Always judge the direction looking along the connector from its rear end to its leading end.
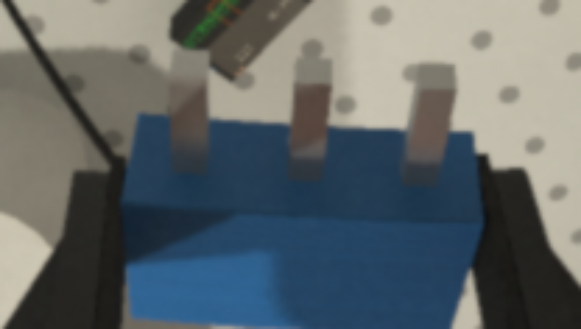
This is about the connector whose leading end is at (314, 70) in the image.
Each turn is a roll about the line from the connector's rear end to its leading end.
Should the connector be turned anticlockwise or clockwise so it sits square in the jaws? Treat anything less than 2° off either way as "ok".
clockwise
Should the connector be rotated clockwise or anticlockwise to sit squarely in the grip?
clockwise
